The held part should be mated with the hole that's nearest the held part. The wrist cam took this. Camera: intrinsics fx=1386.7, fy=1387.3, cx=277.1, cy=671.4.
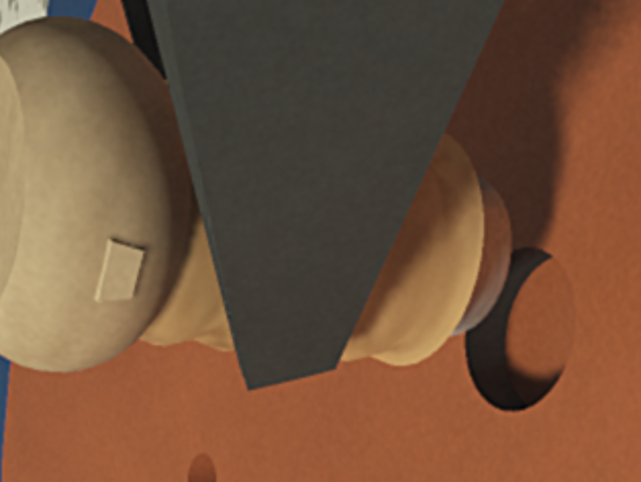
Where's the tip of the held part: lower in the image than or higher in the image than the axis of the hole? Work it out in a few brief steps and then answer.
Tip at [461, 256], hole at [517, 330]
Gap along the axis ≈ 9.0 mm
Pushed straight in, it lands at [530, 267]
Its miss has a component of 64.5 px up in the image
Scale that way ≈ 10.24 px/mm
Offset = 64.5 / 10.24 = 6.3 mm
=> higher
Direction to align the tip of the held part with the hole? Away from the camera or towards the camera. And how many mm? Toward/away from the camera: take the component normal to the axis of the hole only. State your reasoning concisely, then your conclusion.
Tip at [461, 256], hole at [517, 330]
Gap along the axis ≈ 9.0 mm
Pushed straight in, it lands at [530, 267]
Its miss has a component of 1.5 px towards the camera
Scale that way ≈ 6.67 px/mm
Offset = 1.5 / 6.67 = 0.2 mm
=> 0.2 mm away
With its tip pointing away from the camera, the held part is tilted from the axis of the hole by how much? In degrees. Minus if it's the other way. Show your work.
Tip at [461, 256]
30 mm back along its center line: [190, 218]
If it were straight, that would be at [194, 215]
The difference has a component of 3.0 px away from the camera
At about 5.65 px/mm, that's 3.0 / 5.65 = 0.5 mm
Its back end leans asin(0.5 / 30) = 1° that way, so its tip points towards the camera
=> -1
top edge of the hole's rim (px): [532, 247]
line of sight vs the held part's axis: 51°
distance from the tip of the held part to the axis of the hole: 6.3 mm
